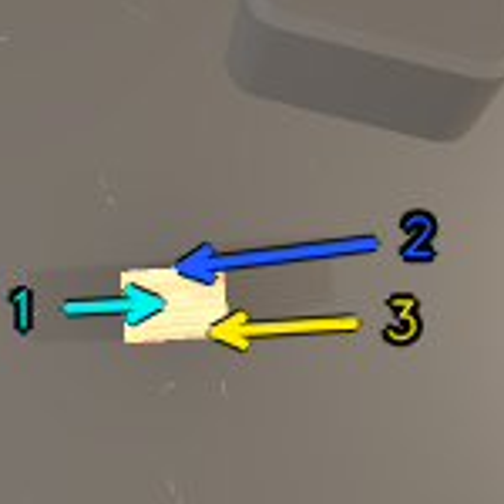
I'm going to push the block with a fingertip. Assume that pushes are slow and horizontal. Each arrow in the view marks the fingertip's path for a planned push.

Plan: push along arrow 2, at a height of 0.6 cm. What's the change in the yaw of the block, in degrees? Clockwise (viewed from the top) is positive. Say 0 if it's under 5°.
-33
